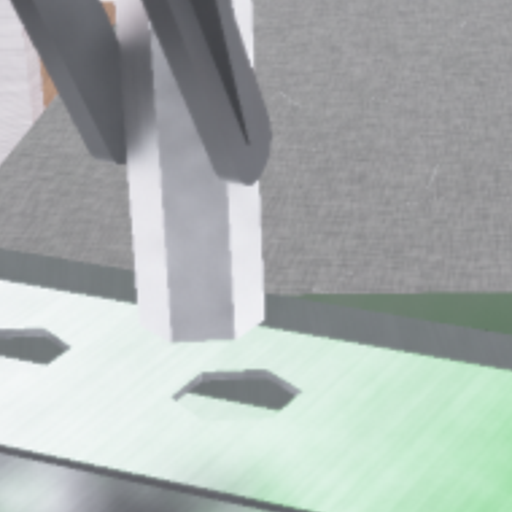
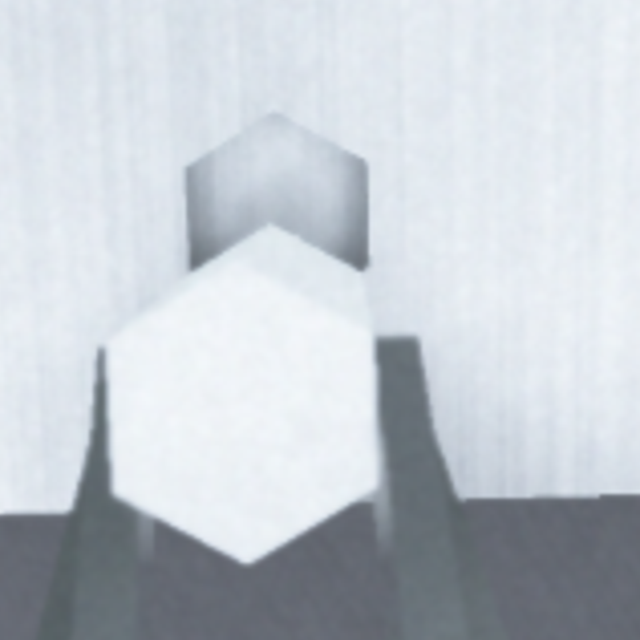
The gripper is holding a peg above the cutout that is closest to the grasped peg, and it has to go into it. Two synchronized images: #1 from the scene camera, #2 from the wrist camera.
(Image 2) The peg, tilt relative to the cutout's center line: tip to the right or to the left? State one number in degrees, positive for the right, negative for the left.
1.7
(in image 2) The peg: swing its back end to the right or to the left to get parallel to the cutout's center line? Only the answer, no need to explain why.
Right
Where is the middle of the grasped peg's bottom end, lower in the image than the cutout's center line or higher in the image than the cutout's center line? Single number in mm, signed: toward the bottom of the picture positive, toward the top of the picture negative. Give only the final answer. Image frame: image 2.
10
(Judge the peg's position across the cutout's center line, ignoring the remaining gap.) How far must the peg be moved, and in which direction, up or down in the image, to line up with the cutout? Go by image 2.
10 mm up
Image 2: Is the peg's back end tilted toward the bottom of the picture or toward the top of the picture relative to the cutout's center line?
Up
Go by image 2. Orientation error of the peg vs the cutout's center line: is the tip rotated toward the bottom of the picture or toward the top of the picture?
Down
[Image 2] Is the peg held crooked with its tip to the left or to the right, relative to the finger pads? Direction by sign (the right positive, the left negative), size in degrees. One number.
2.9
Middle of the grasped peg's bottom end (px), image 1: (202, 322)
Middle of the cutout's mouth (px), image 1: (236, 394)
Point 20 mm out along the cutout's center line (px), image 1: (231, 289)
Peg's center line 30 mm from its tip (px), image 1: (191, 147)
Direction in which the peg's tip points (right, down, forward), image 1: [0.02, 0.88, 0.48]
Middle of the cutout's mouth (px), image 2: (277, 217)
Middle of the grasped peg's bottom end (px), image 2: (273, 325)
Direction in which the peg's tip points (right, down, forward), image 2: [0.05, -0.17, 0.98]
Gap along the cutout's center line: 18 mm
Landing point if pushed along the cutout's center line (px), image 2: (274, 304)
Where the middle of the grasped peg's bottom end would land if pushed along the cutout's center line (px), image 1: (207, 415)
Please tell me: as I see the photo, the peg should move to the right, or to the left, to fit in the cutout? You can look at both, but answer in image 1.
To the right
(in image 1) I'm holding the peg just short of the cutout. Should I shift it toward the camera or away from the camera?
I should shift it away from the camera.
